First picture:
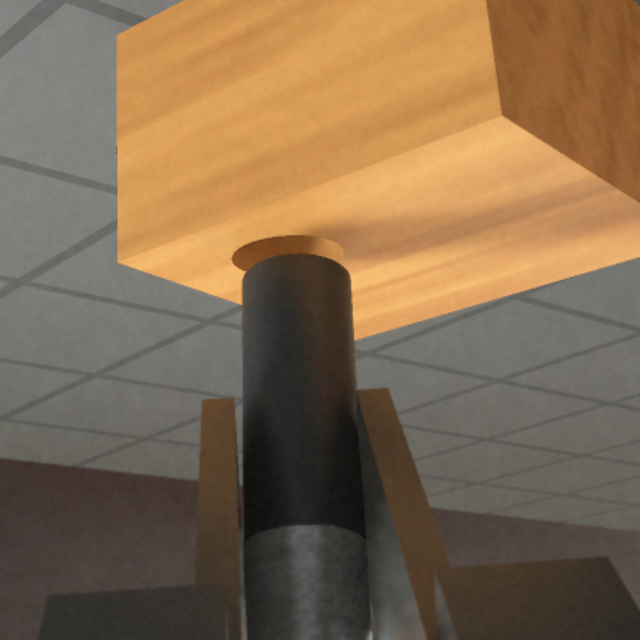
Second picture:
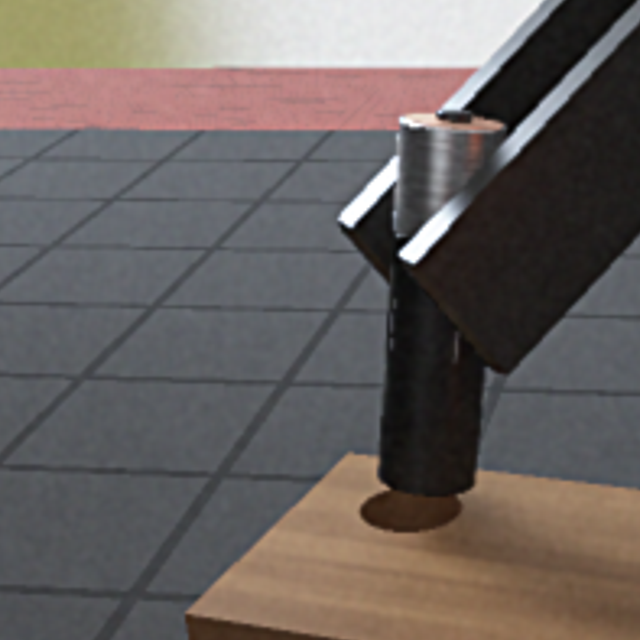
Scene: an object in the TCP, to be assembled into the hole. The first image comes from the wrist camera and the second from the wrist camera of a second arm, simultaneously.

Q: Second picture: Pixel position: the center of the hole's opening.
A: [411, 508]
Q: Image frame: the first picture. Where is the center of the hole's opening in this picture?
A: [287, 256]
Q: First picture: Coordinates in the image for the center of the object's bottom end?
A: [296, 279]
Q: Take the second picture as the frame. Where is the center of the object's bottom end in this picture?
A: [426, 481]
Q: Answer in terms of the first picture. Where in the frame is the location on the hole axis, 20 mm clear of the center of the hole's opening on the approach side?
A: [296, 402]
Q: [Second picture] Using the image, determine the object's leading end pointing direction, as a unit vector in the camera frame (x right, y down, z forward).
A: [-0.09, 0.90, 0.42]
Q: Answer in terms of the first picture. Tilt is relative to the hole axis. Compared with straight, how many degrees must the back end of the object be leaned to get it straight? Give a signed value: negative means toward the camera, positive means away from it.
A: +9°
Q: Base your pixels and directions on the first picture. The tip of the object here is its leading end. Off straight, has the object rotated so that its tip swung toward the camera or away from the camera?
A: Away from the camera
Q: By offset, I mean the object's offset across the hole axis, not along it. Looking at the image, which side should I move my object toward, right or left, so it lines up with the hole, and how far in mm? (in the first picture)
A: Left, 0.9 mm
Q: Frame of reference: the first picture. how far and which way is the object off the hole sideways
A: 0.9 mm right
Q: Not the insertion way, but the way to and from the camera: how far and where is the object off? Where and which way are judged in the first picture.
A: 2.3 mm too close to the camera
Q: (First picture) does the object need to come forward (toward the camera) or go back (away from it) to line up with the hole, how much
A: back, 2.3 mm
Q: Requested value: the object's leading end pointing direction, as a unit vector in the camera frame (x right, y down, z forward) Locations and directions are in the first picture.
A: [-0.02, -0.83, 0.56]
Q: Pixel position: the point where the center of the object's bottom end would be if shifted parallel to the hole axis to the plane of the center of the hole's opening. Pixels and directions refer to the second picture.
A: [427, 506]
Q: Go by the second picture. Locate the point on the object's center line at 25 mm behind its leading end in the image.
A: [439, 310]
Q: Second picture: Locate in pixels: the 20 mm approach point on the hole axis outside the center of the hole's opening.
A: [402, 379]
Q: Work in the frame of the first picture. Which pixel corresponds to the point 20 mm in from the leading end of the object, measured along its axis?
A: [300, 421]
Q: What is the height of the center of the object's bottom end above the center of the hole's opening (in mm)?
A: 4.2
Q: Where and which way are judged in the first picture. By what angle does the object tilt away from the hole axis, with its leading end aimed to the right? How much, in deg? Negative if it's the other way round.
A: 1
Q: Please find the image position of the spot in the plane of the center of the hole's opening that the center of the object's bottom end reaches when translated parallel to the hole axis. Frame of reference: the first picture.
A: [294, 249]
